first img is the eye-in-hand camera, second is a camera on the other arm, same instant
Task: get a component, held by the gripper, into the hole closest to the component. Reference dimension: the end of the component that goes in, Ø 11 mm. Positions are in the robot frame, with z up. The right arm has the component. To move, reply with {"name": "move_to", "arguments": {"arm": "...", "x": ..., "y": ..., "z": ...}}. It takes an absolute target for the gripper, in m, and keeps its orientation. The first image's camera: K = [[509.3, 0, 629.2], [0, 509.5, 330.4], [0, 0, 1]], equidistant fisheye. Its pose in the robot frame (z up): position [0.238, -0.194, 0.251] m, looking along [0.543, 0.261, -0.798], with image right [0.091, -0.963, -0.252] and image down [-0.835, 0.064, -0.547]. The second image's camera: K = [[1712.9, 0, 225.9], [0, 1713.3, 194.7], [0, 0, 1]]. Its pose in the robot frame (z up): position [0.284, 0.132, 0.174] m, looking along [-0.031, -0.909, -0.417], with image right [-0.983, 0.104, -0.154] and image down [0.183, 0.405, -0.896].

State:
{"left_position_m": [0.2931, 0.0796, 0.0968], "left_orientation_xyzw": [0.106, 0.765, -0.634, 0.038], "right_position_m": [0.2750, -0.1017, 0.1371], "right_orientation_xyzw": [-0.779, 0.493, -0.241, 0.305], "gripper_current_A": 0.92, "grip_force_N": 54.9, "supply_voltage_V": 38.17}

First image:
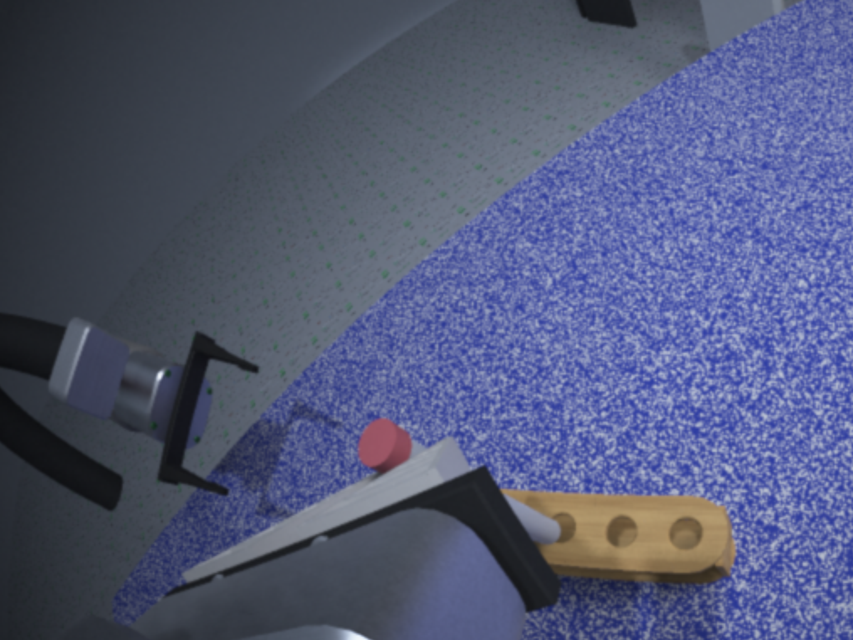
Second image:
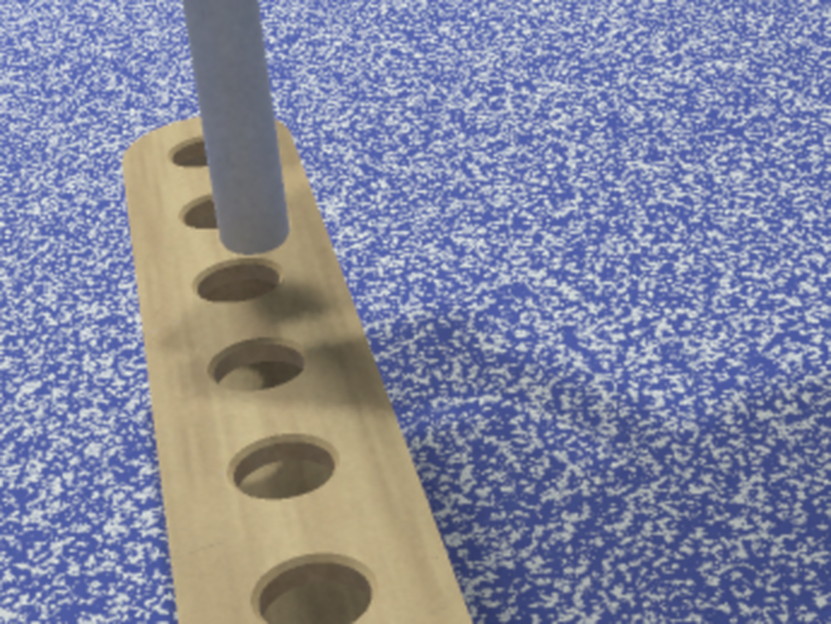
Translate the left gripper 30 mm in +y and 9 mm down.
{"name": "move_to", "arguments": {"arm": "left", "x": 0.2931, "y": 0.1096, "z": 0.0878}}
